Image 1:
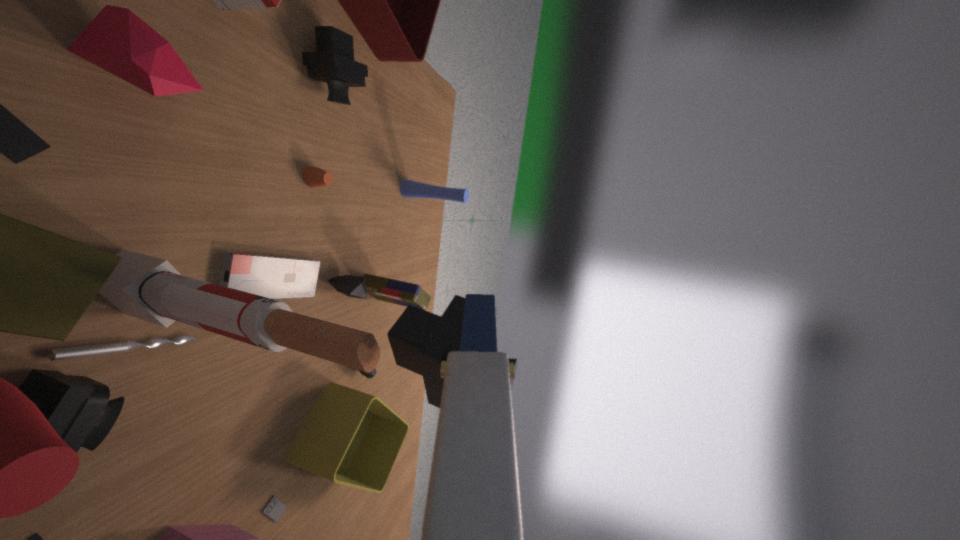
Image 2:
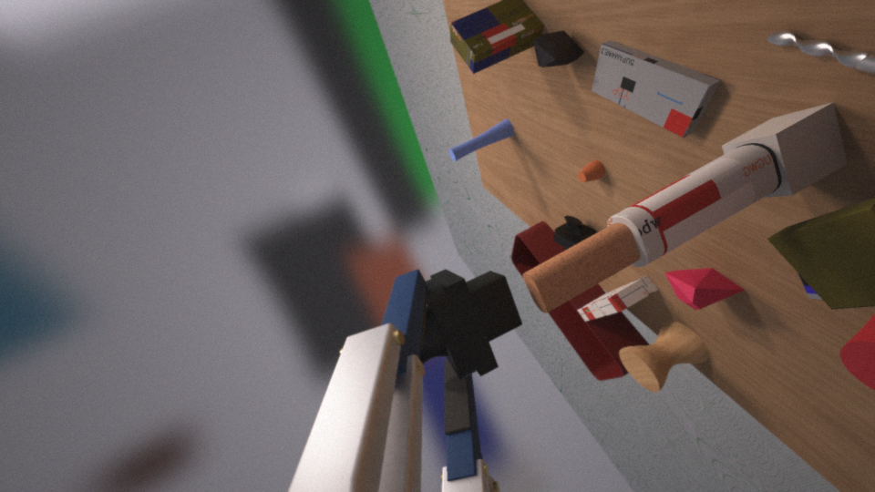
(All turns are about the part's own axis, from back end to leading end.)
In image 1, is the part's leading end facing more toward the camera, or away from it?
away
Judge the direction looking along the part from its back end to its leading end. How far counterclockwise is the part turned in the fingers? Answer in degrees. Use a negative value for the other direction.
15.6
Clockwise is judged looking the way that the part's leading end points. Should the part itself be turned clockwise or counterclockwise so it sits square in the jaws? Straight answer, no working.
clockwise
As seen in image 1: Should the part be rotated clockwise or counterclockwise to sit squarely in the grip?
clockwise
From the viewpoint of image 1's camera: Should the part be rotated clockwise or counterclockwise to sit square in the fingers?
clockwise
